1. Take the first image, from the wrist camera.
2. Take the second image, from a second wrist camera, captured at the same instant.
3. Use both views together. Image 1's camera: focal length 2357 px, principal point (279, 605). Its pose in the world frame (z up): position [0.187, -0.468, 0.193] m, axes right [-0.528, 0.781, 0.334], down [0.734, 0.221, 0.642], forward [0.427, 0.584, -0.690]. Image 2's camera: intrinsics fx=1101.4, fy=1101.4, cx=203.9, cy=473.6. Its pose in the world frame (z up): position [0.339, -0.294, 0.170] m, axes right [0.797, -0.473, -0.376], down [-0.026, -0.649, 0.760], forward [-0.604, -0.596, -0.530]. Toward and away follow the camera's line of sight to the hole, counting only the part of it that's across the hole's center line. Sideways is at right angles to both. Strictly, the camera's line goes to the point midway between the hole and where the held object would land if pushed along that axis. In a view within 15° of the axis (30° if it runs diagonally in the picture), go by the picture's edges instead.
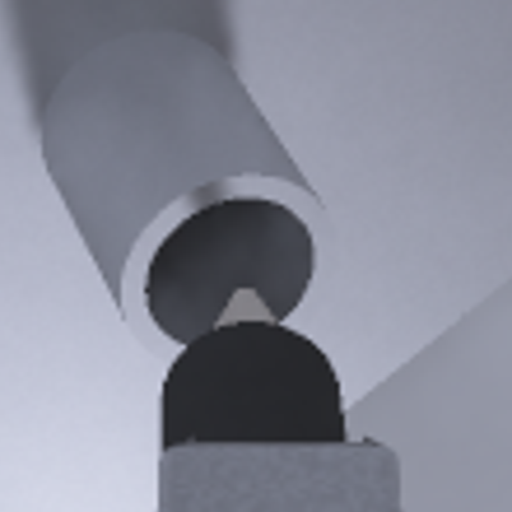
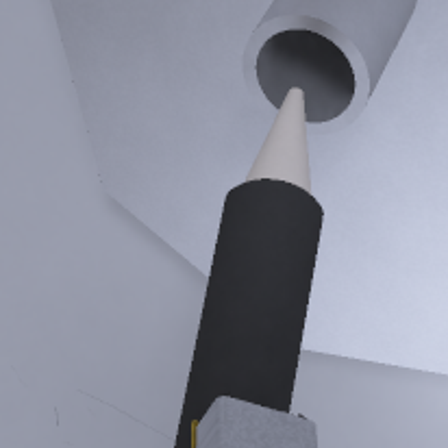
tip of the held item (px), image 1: (245, 299)
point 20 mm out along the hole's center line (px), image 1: (310, 412)
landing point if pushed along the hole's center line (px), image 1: (230, 274)
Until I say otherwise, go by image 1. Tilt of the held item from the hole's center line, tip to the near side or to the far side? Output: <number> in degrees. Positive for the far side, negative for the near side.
+18
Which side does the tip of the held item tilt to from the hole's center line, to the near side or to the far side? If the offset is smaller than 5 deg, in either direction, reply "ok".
far side
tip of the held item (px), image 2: (296, 92)
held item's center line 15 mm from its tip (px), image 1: (249, 378)
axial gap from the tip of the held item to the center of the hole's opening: 3.8 mm
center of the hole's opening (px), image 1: (230, 275)
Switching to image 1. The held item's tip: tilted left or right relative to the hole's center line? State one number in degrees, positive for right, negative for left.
+11
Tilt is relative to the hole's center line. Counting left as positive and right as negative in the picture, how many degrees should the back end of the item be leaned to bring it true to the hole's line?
-11°
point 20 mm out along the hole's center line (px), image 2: (256, 160)
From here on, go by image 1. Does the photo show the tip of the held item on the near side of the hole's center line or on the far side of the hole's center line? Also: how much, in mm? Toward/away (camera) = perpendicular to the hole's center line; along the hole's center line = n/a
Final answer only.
0.0 mm
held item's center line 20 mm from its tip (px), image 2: (273, 213)
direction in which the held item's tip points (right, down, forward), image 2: [0.18, -0.94, 0.29]
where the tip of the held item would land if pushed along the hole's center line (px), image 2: (304, 77)
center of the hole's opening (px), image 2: (304, 77)
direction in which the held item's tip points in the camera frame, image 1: [-0.04, -0.53, 0.85]
